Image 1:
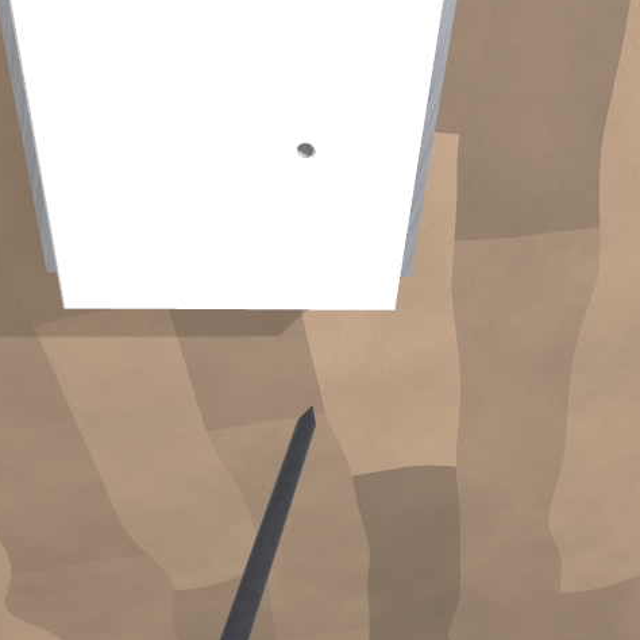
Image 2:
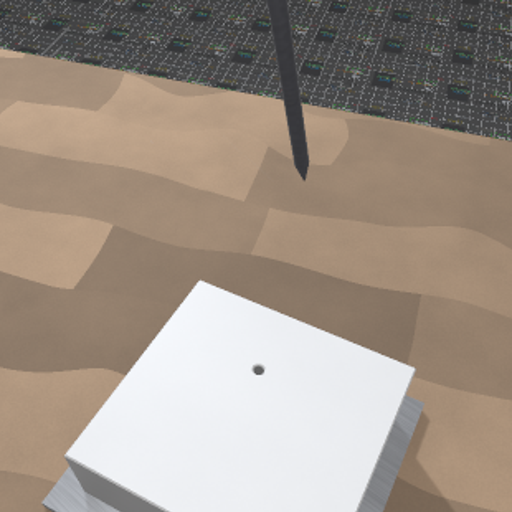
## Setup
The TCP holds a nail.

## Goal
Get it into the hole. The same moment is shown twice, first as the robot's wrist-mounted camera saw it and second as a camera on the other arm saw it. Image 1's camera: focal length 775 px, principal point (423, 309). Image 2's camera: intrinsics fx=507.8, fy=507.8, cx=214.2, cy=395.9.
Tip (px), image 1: (311, 407)
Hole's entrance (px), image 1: (305, 152)
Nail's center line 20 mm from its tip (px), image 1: (276, 512)
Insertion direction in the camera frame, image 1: [-0.17, -0.63, 0.76]
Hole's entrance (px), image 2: (258, 369)
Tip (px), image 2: (304, 180)
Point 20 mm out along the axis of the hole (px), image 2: (265, 324)
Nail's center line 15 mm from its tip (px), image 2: (292, 102)
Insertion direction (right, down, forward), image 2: [-0.01, 0.52, 0.85]
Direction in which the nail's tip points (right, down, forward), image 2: [0.27, 0.38, 0.89]
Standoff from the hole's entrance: 63.5 mm
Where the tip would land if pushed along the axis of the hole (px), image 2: (268, 381)
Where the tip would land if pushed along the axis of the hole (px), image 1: (291, 170)
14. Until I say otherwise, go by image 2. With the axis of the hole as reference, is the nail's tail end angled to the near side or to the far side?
Near side
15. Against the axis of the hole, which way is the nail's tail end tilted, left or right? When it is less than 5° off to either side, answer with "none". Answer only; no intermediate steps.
Left
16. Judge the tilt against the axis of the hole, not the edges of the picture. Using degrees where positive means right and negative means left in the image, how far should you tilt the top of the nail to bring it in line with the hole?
14°
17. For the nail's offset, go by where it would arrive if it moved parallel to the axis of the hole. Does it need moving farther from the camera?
Yes.
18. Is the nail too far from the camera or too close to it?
Too close to the camera, by 3.6 mm.
